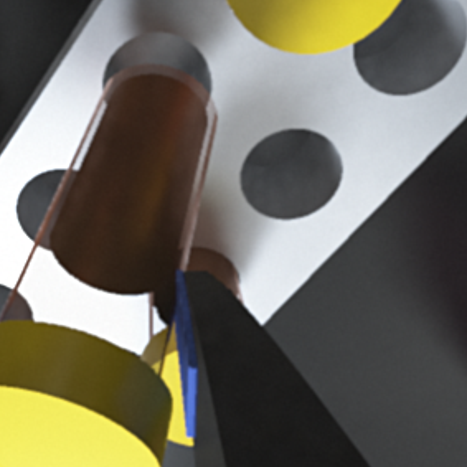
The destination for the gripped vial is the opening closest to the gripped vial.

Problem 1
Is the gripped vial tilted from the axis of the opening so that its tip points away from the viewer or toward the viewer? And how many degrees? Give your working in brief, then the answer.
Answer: Tip at x=158, y=111
50 mm back along its center line: x=102, y=279
If it were straight, that would be at x=167, y=220
The difference has a component of 65.8 px away from the viewer
At about 4.88 px/mm, that's 65.8 / 4.88 = 13.5 mm
Its back end leans asin(13.5 / 50) = 16° that way, so its tip points toward the viewer
So: 16° toward
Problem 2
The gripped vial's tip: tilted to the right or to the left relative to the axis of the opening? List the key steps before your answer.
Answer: Tip at x=158, y=111
50 mm back along its center line: x=102, y=279
If it were straight, that would be at x=167, y=220
The difference has a component of 72.2 px to the left
At about 5.79 px/mm, that's 72.2 / 5.79 = 12.5 mm
Its back end leans asin(12.5 / 50) = 14° that way, so its tip points to the right
So: Right
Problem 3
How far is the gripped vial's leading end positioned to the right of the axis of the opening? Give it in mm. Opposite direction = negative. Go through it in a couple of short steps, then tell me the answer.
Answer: Tip at x=158, y=111, opening at x=157, y=86
Gap along the axis ≈ 18.4 mm
Pushed straight in, it lands at x=156, y=86
Its miss has a component of 0.0 px to the left
Scale that way ≈ 3.8 px/mm
Offset = 0.0 / 3.8 = 0.0 mm
So: 0.0
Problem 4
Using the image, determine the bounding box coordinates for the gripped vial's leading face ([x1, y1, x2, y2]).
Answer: [107, 66, 212, 152]
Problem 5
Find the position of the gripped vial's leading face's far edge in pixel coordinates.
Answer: x=165, y=152
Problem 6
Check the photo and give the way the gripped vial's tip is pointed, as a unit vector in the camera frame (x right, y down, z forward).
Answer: [0.22, -0.67, 0.71]
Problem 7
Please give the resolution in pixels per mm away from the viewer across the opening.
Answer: 3.6
